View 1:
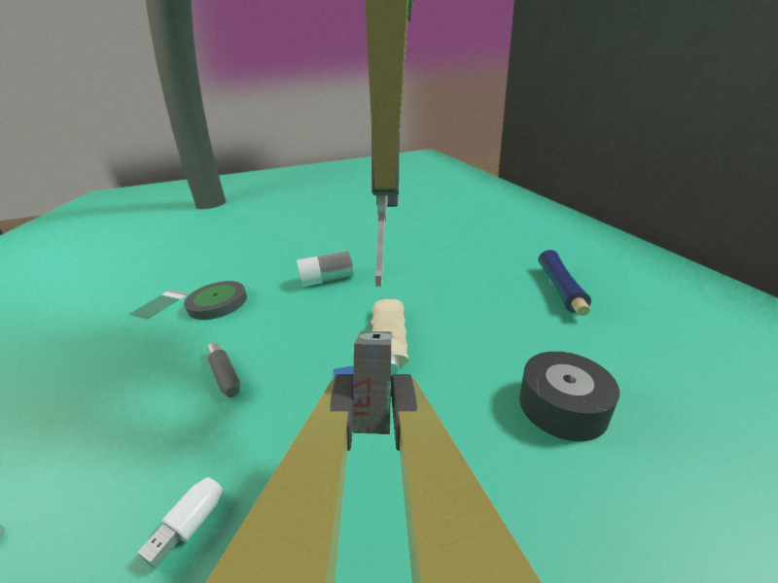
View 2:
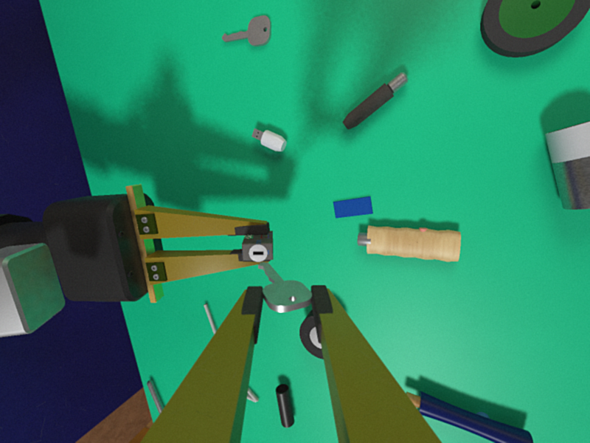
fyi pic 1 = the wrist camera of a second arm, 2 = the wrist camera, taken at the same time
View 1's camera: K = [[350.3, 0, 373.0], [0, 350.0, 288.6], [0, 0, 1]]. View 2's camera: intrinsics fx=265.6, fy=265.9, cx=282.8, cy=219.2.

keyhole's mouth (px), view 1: (376, 336)
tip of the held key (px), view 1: (378, 286)
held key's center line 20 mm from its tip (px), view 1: (380, 238)
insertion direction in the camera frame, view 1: [-0.01, 1.00, 0.07]
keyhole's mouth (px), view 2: (258, 253)
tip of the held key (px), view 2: (262, 263)
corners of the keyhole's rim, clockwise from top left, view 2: (252, 251), (263, 251), (263, 254), (252, 255)
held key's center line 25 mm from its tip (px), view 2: (275, 280)
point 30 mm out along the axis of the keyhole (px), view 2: (255, 270)
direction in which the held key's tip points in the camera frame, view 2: [-0.38, -0.24, 0.89]
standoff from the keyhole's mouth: 19 mm
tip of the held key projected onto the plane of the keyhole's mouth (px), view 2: (263, 253)
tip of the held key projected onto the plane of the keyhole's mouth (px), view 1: (377, 334)
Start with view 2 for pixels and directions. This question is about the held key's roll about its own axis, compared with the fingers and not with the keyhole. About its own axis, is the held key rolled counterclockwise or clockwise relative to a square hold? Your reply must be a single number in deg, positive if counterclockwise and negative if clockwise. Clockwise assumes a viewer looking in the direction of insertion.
0
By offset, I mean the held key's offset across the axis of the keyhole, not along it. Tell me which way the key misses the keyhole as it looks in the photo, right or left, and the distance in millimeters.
Right, 4 millimeters
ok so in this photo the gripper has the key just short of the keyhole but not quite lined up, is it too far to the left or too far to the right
too far to the right
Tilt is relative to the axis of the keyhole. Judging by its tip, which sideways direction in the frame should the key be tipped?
Right
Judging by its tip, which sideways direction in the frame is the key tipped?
Left
